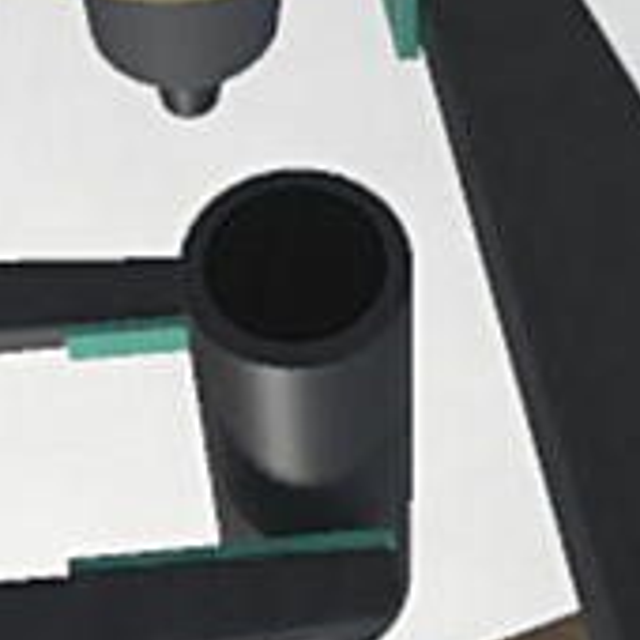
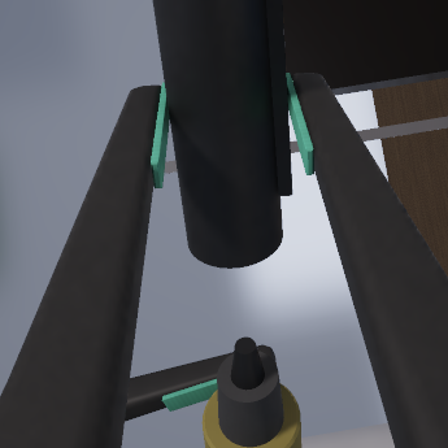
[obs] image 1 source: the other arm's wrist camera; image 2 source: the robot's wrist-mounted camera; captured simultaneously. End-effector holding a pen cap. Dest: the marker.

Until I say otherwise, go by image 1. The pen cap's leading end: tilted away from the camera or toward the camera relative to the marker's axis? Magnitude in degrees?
Away, 1°

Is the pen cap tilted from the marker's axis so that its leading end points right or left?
Left

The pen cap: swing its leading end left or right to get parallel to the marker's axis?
Right
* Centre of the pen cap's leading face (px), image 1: (295, 261)
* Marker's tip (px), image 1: (190, 95)
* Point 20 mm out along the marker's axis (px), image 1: (202, 258)
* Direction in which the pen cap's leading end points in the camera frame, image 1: [-0.06, -0.72, -0.69]
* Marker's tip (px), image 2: (245, 345)
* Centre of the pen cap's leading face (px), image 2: (235, 237)
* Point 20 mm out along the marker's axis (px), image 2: (238, 267)
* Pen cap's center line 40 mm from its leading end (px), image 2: (215, 40)
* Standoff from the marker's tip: 21.2 mm
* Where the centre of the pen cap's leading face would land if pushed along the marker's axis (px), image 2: (242, 318)
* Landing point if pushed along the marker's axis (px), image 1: (293, 89)

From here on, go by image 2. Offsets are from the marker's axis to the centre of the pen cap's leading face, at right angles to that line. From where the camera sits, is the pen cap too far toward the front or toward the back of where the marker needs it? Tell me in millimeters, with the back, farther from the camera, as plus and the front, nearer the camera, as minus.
+7.1 mm

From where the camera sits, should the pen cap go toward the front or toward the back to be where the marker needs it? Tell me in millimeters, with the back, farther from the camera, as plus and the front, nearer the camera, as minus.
-7.1 mm
